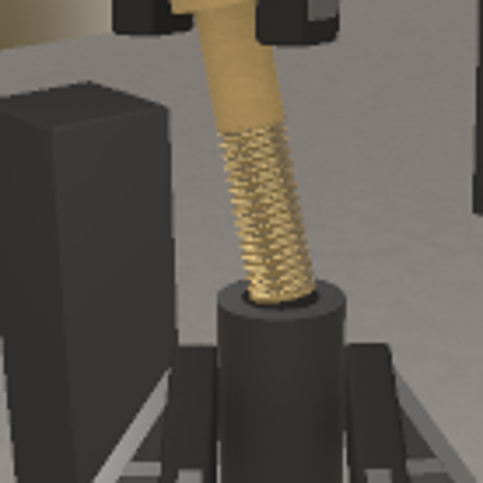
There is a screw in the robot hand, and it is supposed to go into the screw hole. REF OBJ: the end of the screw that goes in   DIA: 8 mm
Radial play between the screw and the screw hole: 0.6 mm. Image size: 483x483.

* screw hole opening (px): (281, 296)
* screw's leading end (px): (283, 293)
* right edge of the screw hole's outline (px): (320, 296)
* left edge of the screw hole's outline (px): (241, 296)
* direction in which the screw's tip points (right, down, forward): [0.19, 0.96, 0.22]
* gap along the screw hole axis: 1 mm
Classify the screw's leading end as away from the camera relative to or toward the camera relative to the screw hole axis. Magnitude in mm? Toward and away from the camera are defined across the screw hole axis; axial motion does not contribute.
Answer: toward, 2 mm
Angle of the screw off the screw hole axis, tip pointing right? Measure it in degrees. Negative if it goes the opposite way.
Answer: 10
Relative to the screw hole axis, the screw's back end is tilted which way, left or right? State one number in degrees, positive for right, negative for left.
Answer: -10
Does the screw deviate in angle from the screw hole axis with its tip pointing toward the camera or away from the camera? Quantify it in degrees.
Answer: toward, 6°
